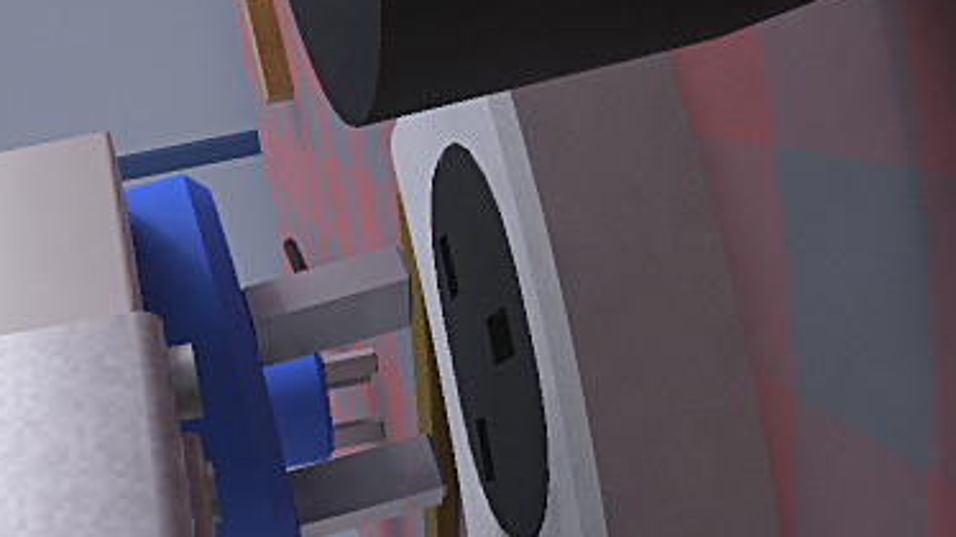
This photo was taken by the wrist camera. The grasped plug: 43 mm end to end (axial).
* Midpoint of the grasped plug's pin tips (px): [408, 328]
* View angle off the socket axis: 76.3°
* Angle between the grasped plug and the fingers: 86.8°
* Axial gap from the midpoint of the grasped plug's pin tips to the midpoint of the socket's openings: 10.4 mm
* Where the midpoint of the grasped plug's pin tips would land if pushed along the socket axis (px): [504, 308]
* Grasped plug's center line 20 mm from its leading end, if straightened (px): [214, 366]

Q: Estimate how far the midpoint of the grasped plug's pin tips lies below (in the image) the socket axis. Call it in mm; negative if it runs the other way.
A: -3.4

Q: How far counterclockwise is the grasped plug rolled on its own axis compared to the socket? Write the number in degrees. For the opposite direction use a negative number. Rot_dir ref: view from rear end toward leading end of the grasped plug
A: 26.0

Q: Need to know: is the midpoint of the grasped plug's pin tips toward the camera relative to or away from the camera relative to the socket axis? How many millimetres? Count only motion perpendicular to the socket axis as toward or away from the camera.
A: Toward, 11.5 mm

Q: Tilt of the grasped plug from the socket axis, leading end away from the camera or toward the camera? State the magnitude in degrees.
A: Toward, 1.1°

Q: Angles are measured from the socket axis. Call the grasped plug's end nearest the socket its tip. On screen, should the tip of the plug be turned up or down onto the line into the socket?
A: down

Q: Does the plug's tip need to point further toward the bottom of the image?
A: Yes
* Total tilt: 4.6°
